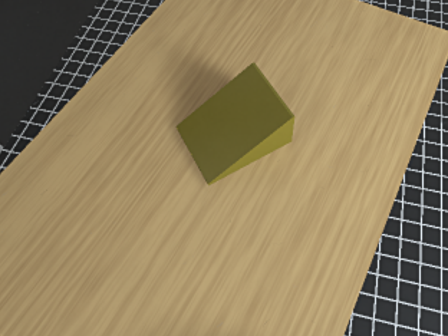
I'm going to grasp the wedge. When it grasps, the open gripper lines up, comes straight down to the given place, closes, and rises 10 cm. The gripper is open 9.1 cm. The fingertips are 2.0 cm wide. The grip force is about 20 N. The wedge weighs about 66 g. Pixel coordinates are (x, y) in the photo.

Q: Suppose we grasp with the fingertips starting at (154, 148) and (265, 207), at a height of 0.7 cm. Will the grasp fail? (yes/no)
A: yes
